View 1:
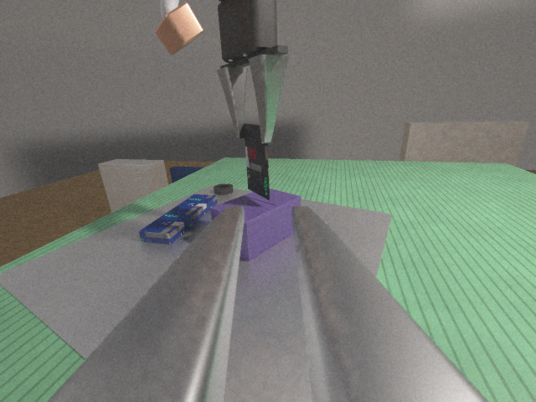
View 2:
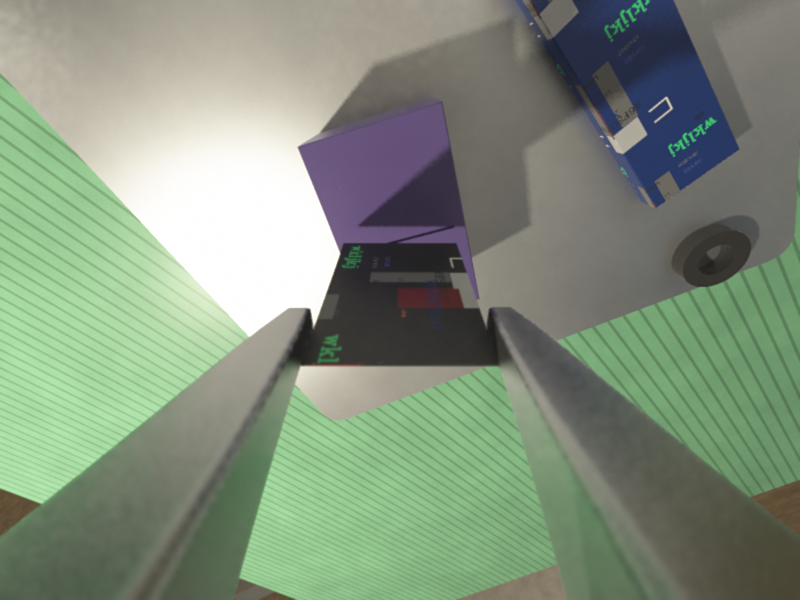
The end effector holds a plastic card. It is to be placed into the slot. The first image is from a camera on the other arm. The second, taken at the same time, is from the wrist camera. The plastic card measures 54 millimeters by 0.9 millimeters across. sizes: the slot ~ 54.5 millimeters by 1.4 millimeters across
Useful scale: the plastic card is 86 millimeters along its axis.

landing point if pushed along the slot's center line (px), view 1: (258, 201)
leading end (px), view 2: (400, 243)
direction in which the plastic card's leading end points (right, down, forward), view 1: [0.03, 0.93, 0.36]
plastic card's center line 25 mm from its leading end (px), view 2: (400, 266)
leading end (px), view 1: (258, 194)
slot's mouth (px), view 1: (259, 200)
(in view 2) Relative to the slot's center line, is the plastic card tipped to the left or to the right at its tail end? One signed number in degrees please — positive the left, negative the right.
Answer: 0
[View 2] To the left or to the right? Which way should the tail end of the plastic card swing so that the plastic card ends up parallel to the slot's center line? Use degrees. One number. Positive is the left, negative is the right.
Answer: 0
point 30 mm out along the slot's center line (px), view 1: (258, 178)
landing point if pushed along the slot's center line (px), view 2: (400, 236)
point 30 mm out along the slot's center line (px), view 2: (401, 266)
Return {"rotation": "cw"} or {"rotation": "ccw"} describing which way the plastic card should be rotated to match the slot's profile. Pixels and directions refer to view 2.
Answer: {"rotation": "ccw"}
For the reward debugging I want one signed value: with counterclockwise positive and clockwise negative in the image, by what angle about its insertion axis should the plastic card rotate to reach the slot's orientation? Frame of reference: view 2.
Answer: 16°
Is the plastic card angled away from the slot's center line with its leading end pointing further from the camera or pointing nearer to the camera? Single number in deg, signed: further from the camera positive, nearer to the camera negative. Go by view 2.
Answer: 0
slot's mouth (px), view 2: (401, 240)
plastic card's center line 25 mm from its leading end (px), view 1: (257, 175)
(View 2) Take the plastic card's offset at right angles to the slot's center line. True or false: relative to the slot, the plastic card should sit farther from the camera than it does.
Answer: True
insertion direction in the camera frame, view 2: [0.00, -0.52, 0.85]
